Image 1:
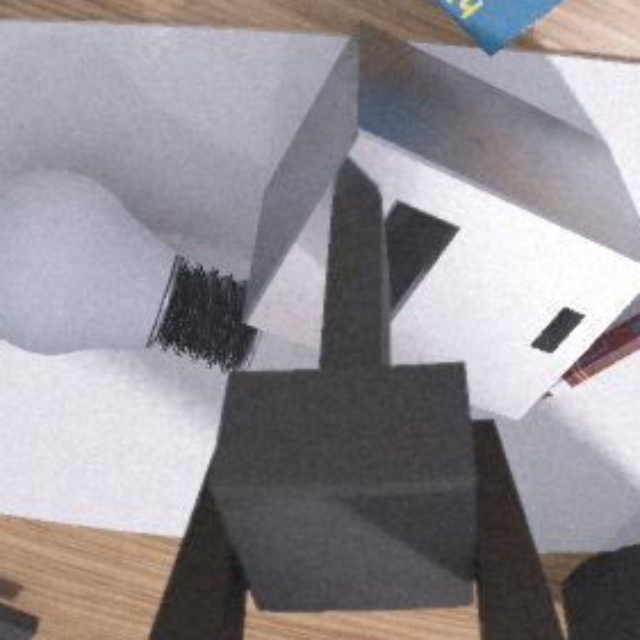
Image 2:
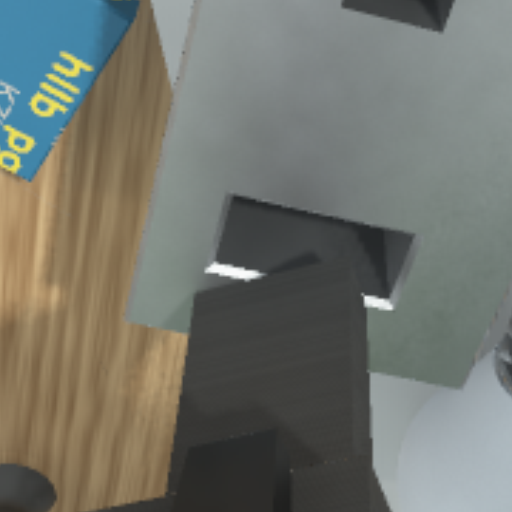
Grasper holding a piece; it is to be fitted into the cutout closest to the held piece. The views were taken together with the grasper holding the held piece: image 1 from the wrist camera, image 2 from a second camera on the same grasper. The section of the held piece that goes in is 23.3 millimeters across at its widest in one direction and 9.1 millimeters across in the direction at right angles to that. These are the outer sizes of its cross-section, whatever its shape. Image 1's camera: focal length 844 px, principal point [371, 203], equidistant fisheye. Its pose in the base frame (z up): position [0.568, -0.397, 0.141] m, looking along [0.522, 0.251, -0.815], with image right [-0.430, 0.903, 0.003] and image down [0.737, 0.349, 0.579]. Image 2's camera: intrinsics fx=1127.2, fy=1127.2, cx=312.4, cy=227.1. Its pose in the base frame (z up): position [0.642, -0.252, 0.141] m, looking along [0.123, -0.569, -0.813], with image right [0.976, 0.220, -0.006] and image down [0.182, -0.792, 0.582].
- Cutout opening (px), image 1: [393, 264]
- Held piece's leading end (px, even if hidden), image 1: [362, 241]
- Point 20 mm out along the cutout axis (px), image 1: [395, 335]
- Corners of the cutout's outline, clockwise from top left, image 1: [398, 204], [454, 229], [388, 318], [335, 298]
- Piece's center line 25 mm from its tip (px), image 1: [359, 330]
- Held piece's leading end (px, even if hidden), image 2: [280, 294]
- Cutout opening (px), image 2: [313, 253]
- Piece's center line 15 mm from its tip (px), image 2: [277, 365]
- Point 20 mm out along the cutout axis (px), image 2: [312, 346]
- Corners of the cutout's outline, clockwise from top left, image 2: [232, 198], [415, 239], [389, 304], [213, 267]
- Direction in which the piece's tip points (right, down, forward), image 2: [0.01, -0.59, 0.80]
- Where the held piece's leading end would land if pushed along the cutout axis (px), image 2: [280, 293]
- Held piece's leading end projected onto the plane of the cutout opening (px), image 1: [362, 240]
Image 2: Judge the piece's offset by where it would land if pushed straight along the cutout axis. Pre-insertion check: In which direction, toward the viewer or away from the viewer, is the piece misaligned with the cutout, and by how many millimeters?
Away from the viewer, 7.4 mm
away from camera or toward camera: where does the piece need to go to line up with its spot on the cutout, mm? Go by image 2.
toward camera, 7.4 mm
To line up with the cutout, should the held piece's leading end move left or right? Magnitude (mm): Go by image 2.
Right, 4.5 mm
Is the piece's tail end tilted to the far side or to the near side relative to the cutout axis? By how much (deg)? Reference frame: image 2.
Far side, 1°
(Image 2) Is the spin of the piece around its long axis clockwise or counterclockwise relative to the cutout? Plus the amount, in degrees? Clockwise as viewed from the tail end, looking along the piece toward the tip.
Counterclockwise, 32°
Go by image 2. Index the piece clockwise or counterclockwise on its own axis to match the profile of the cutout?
Clockwise
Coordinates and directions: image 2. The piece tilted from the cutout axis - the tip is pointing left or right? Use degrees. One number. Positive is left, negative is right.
0
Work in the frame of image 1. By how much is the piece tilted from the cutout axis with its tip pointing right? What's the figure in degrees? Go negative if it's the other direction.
1
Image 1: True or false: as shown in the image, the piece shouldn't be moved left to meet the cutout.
True
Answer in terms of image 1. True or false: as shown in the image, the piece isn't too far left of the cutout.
False
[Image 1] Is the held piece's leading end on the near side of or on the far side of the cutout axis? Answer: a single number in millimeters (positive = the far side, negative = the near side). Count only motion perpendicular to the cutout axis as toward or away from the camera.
-6.4
